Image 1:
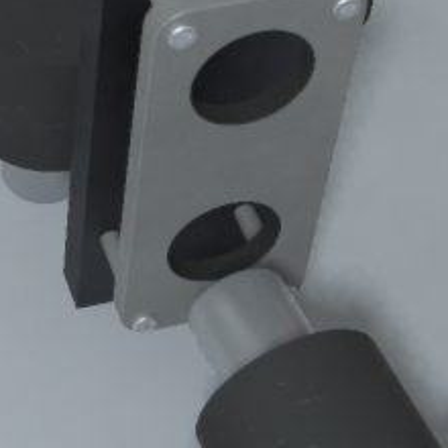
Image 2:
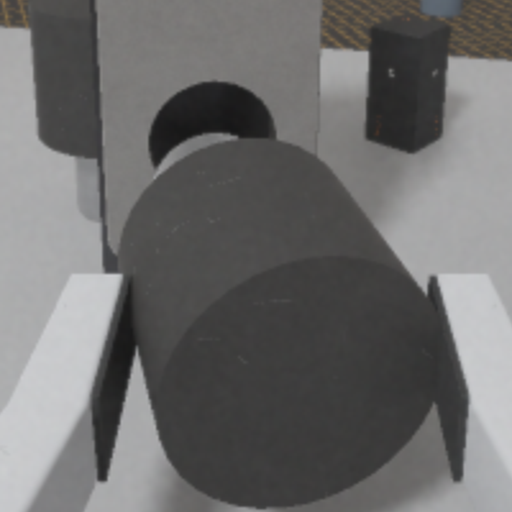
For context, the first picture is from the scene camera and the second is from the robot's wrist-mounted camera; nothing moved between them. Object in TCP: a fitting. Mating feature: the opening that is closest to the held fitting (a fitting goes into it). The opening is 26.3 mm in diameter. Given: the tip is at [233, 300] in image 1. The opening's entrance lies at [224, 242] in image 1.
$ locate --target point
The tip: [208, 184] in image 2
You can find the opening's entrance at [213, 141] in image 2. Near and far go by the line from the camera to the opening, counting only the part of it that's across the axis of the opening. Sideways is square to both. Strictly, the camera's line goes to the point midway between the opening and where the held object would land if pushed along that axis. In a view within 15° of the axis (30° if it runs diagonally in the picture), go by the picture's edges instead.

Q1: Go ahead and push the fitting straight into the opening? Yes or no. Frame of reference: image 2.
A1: No. Swing the fitting's tail end 5 degrees to the left and 3 degrees nearer to the camera, pivoting on its tip. Shift the fitting 3.2 mm to the right and 2.7 mm nearer to the camera. Then push it straight in.
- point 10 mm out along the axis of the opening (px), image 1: [240, 277]
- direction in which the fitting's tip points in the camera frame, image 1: [-0.35, -0.65, 0.67]
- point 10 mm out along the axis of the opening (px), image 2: [219, 161]
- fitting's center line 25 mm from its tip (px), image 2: [240, 249]
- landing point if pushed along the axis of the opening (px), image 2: [201, 157]
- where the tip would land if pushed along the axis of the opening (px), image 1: [212, 253]
